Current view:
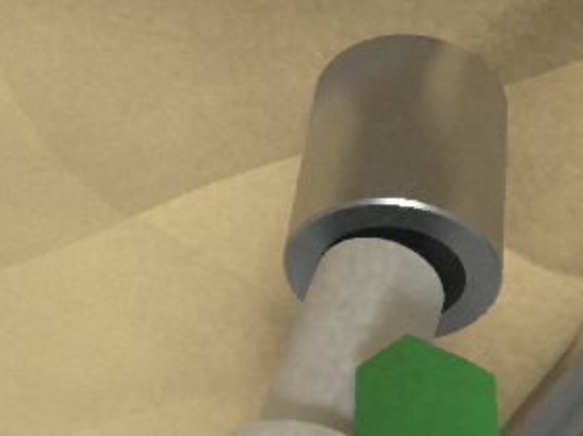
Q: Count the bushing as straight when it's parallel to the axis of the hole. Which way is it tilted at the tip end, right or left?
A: right

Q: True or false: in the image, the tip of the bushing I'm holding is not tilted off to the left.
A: True

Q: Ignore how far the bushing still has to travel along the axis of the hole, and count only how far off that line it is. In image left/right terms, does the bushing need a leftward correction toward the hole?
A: No

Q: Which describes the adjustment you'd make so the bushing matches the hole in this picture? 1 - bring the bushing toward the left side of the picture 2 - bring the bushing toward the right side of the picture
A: 2

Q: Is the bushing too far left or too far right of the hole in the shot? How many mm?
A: Left, 1.1 mm

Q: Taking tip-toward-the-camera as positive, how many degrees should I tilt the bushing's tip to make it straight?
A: 6 degrees

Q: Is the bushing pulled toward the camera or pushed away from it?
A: pulled

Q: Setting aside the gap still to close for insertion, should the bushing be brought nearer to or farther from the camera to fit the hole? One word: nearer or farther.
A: farther
